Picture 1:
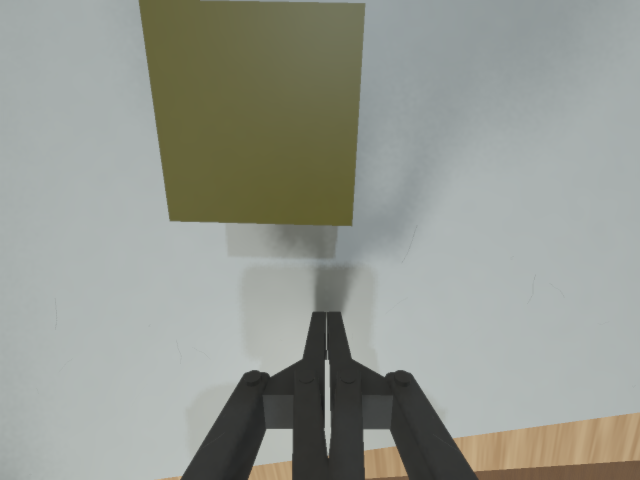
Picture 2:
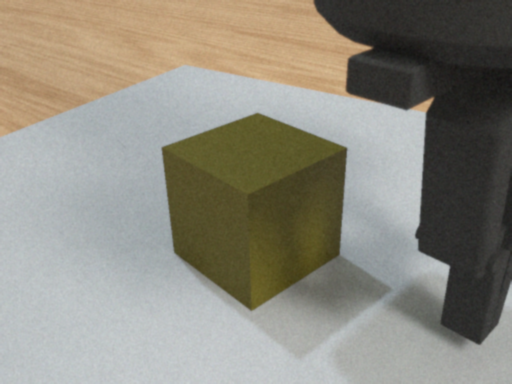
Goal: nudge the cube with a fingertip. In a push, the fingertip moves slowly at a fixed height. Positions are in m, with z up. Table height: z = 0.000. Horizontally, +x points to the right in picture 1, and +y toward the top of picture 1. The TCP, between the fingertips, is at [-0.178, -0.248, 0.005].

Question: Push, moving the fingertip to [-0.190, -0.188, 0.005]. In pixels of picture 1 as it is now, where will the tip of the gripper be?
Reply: [294, 182]

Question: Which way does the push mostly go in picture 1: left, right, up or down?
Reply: up

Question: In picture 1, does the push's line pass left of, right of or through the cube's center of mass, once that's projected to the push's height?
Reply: Through it

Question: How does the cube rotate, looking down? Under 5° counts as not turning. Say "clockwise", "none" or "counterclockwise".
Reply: none
